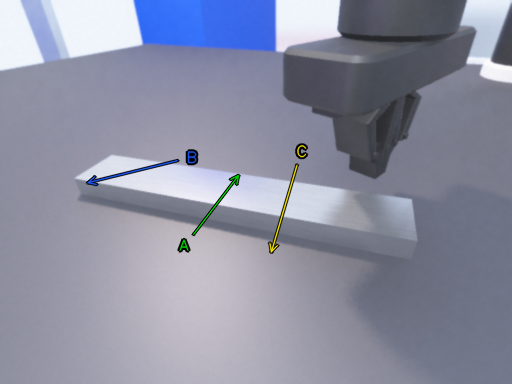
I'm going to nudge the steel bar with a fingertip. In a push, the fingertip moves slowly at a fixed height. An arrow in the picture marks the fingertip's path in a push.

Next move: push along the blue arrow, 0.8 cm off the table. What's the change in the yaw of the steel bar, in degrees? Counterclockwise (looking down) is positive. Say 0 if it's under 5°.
16
